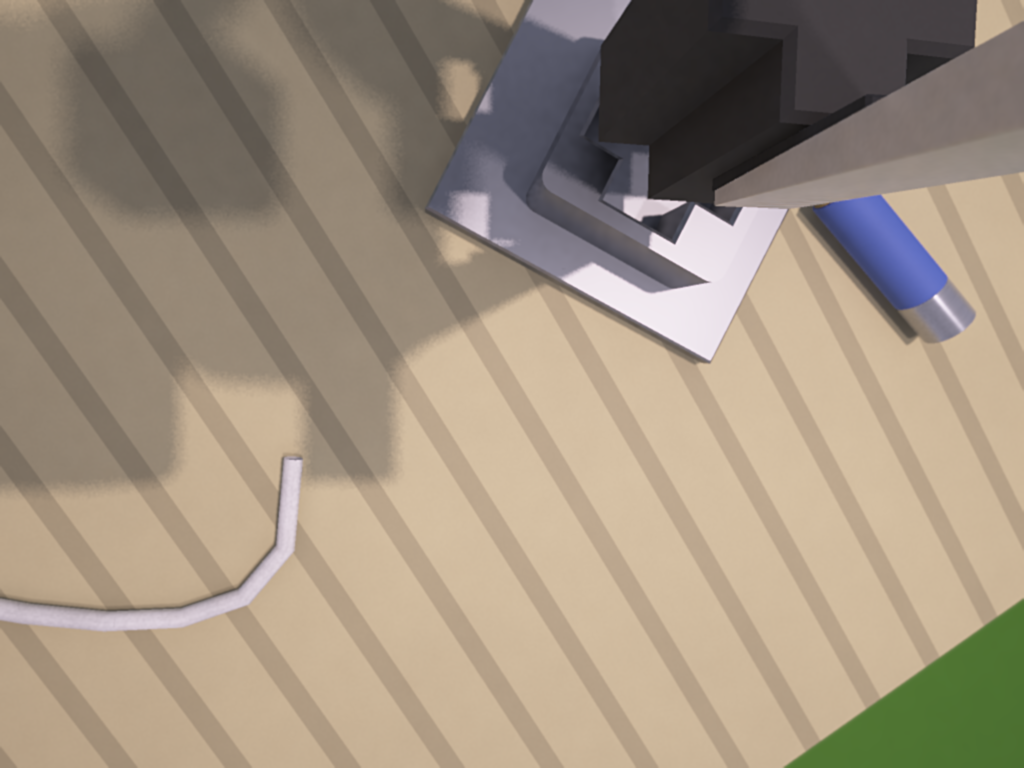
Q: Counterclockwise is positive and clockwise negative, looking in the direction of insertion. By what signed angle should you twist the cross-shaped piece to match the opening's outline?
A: -26°
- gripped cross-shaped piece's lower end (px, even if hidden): [691, 104]
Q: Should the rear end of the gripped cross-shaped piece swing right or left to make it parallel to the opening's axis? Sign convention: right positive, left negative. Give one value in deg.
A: -2
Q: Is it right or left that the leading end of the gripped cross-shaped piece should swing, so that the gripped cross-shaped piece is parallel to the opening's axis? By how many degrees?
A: right, 2°
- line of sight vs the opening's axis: 27°
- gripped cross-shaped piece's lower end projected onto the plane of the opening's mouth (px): [660, 131]
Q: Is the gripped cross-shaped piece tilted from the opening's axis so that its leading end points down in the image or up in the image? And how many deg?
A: down, 1°
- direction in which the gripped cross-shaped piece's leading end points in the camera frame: [-0.18, -0.06, 0.98]
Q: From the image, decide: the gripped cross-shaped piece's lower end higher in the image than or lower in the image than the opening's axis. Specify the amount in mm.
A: higher, 2.1 mm
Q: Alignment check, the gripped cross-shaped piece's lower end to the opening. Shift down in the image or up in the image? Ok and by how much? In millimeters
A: down, 2.1 mm
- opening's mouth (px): [678, 141]
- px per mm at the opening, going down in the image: 4.7
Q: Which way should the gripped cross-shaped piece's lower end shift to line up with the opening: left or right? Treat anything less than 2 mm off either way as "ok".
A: right
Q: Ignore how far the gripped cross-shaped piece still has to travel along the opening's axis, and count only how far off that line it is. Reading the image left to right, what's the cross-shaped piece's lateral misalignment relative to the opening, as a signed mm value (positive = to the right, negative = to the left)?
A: -4.2 mm
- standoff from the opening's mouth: 15.9 mm
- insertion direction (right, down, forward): [-0.14, -0.07, 0.99]
